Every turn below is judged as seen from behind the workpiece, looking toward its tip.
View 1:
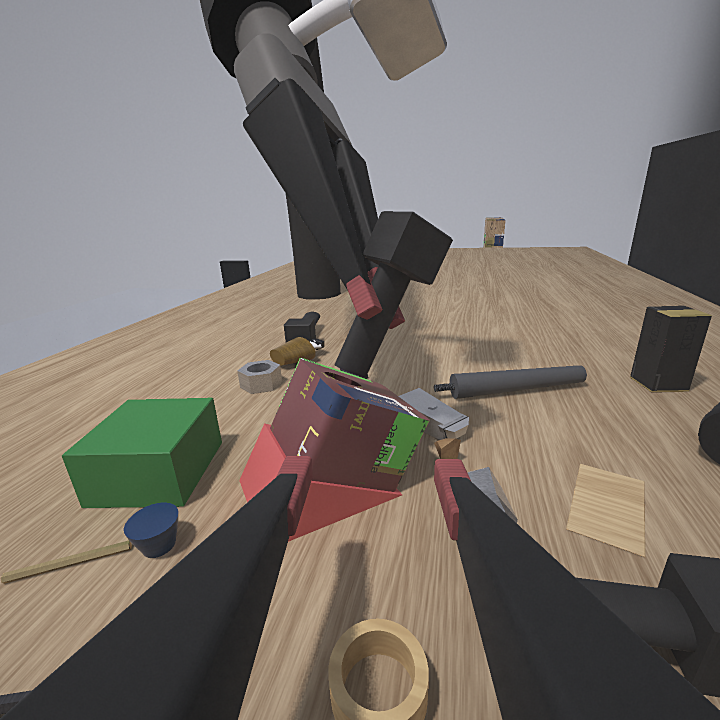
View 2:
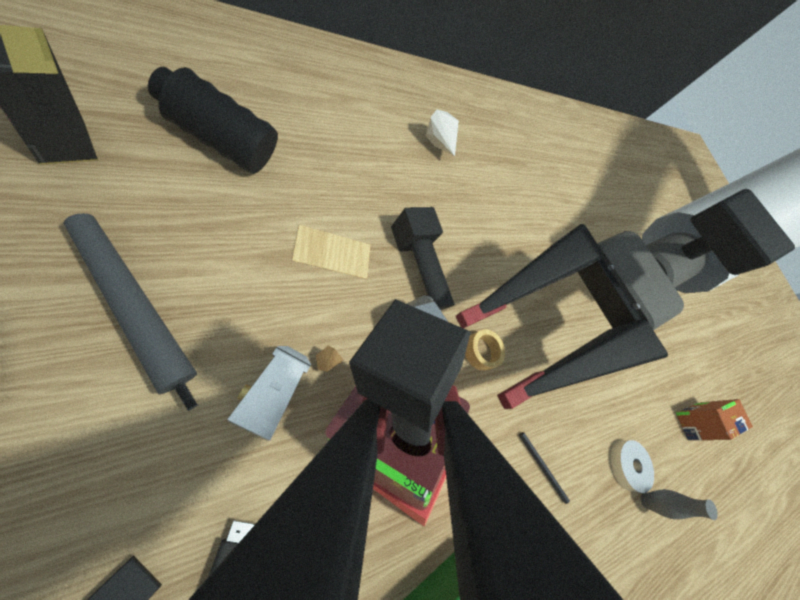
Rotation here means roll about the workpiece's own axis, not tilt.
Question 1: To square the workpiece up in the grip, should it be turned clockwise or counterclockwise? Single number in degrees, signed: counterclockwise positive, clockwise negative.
28
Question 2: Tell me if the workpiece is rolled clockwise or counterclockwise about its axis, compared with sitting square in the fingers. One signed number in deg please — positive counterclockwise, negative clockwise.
-28
